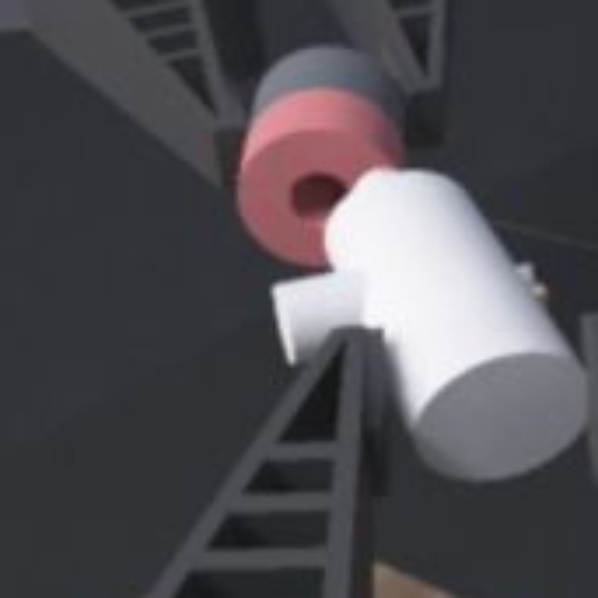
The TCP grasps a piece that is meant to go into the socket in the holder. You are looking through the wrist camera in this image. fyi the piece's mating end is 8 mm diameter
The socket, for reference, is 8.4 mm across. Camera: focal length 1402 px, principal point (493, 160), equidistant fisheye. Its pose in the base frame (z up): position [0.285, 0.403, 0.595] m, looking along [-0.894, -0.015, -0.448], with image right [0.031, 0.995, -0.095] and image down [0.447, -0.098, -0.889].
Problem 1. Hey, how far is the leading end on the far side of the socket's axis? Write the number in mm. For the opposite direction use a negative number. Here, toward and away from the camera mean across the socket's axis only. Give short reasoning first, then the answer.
Leading end at (381, 194), socket at (320, 199)
Gap along the axis ≈ 5.1 mm
Pushed straight in, it lands at (382, 173)
Its miss has a component of 31.2 px towards the camera
Scale that way ≈ 6.2 px/mm
Offset = 31.2 / 6.2 = 5.0 mm
Final answer: -5.0

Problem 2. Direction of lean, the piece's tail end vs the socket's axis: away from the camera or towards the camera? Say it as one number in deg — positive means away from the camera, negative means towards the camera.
-7

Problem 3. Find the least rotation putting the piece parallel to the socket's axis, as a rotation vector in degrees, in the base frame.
[-2, 4, -17]

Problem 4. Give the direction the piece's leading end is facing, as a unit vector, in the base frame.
[-0.96, -0.29, 0.04]

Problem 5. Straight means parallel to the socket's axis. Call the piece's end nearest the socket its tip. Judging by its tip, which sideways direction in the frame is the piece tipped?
Left

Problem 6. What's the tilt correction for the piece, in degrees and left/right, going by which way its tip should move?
15° right
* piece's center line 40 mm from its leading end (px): (475, 364)
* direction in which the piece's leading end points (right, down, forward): [-0.32, -0.43, 0.84]
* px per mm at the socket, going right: 7.4
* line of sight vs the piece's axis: 31 degrees
